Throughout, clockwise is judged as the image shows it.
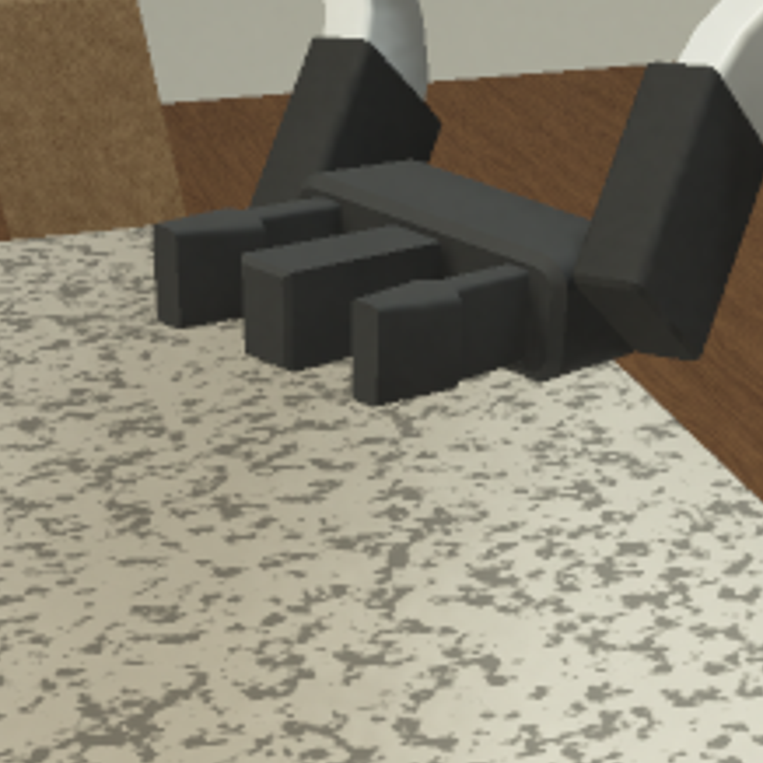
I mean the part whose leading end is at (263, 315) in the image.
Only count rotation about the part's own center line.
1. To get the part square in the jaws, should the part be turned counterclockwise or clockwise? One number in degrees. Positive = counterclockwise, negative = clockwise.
+10
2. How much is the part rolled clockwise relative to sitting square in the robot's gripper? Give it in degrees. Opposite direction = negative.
+10
